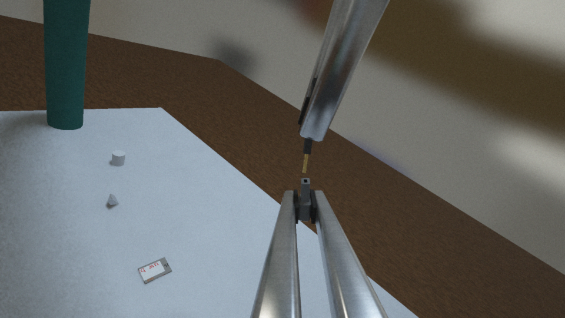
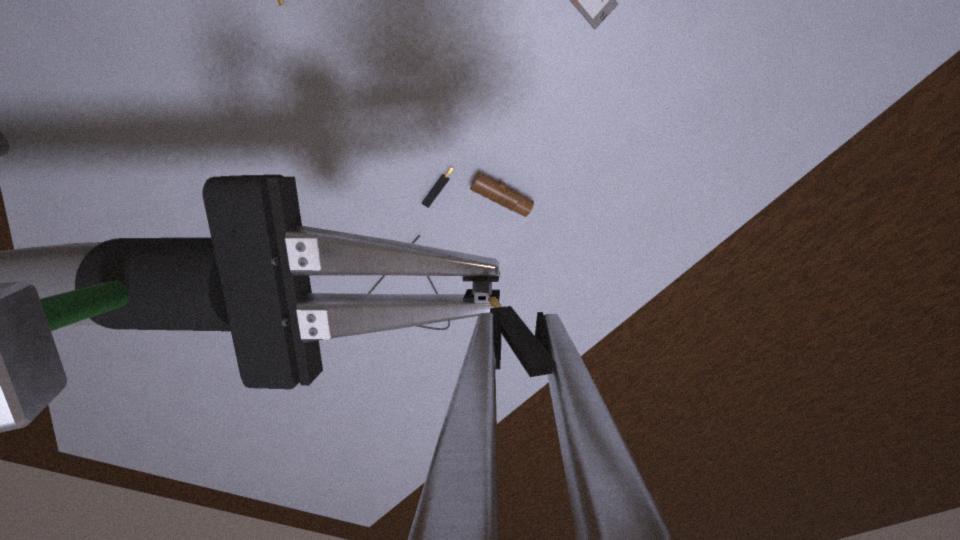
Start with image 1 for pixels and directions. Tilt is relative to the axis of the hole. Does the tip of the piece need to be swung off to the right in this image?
Yes.

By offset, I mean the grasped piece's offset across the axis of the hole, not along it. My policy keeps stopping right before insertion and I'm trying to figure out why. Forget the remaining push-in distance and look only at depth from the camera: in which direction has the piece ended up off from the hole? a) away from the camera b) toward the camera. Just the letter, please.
a

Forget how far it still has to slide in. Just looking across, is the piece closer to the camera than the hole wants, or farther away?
farther away

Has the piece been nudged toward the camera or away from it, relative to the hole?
Away from it

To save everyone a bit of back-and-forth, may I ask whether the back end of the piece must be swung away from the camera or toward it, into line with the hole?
Toward

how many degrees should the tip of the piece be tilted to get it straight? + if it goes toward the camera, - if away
-17.4°

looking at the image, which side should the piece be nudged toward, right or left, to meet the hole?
right

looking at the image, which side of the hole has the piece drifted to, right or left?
left

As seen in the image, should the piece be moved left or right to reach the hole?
Right
